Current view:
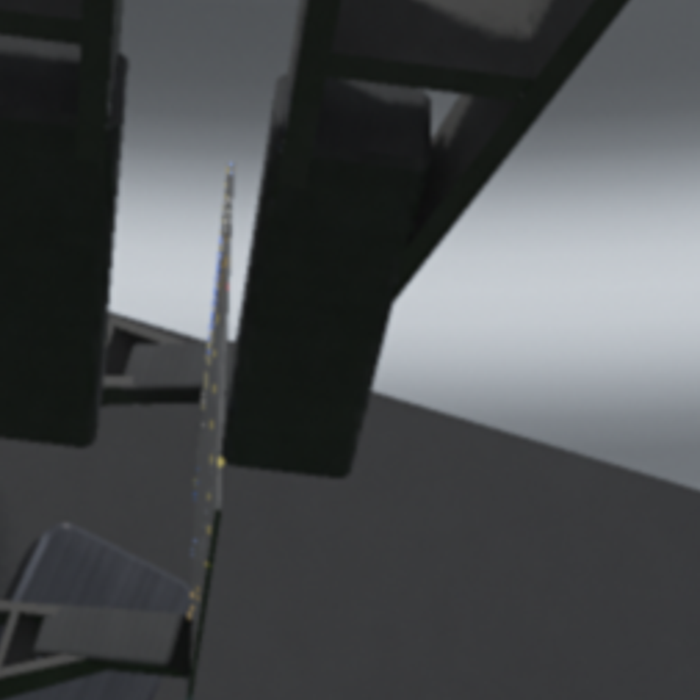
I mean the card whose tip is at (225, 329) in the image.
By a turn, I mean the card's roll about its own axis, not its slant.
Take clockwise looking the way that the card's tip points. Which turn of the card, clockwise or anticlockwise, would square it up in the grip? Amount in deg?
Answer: 13.9 degrees anticlockwise

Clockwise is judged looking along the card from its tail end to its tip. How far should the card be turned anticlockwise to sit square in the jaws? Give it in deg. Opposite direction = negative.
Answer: 13.9

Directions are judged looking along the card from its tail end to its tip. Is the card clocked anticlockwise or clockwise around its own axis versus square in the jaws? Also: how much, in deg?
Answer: 13.9 degrees clockwise

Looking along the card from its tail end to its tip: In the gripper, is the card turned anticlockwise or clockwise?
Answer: Clockwise
